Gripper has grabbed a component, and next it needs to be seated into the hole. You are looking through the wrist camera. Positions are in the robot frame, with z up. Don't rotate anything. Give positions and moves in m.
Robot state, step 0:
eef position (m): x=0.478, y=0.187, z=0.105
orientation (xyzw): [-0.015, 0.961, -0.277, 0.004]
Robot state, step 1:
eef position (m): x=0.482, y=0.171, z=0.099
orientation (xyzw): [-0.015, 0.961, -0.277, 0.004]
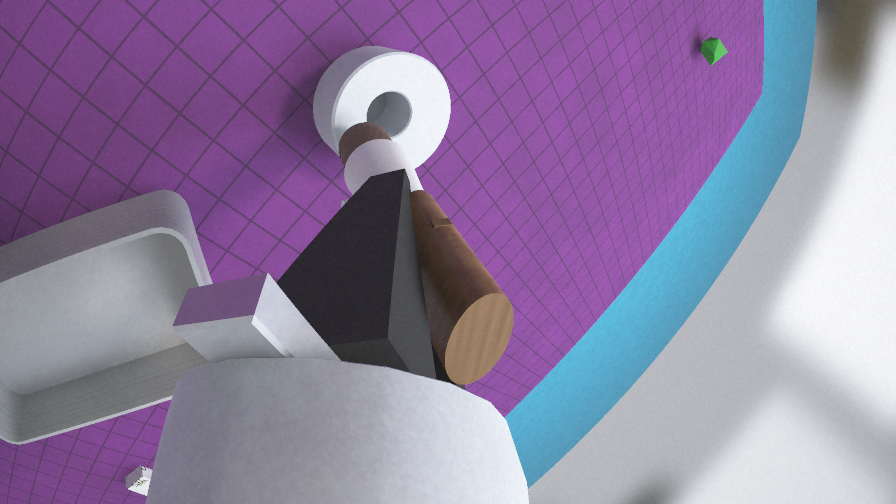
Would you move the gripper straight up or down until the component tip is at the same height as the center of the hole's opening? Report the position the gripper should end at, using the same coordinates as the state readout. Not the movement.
x=0.482, y=0.171, z=0.087
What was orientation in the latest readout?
[-0.015, 0.961, -0.277, 0.004]
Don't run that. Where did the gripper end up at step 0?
x=0.478, y=0.187, z=0.105
